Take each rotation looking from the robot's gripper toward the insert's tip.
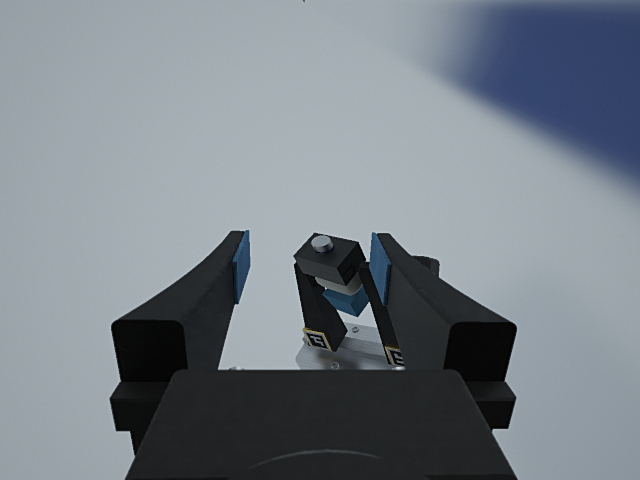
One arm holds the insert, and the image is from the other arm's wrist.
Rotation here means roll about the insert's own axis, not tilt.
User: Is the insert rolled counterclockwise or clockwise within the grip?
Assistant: counterclockwise
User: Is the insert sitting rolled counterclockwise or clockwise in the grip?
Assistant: counterclockwise
